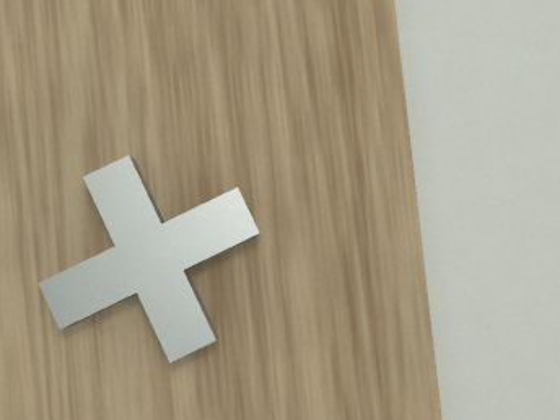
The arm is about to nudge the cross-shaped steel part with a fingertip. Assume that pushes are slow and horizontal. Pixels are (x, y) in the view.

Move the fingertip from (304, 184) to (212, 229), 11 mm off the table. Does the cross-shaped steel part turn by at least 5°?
No.
